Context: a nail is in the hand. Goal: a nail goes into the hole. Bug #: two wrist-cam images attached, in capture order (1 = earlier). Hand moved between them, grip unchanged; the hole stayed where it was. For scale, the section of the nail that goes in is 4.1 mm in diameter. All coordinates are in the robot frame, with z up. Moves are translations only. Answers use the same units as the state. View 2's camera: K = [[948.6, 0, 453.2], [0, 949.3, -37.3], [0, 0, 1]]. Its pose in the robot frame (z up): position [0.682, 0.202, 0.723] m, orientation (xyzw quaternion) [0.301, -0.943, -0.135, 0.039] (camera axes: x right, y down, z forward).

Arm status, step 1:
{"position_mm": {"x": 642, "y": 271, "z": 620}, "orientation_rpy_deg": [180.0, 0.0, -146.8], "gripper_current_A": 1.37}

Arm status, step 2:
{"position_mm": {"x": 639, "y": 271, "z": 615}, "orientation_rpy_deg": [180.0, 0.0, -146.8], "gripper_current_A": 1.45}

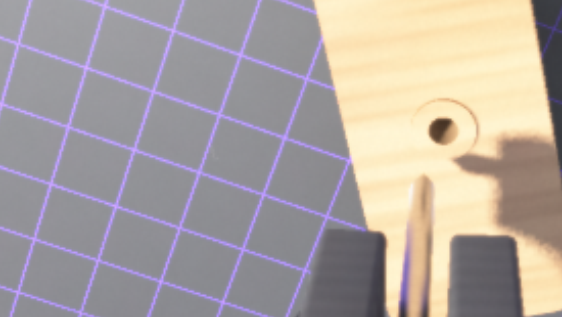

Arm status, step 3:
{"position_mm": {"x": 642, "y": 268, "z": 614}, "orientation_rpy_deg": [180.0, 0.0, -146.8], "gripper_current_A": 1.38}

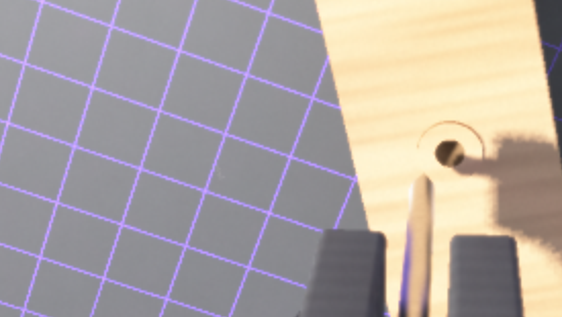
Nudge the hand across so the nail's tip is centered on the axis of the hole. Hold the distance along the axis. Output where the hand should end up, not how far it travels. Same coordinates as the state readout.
{"x": 638, "y": 265, "z": 614}
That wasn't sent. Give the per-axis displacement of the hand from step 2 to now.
{"x": 3, "y": -3, "z": -1}
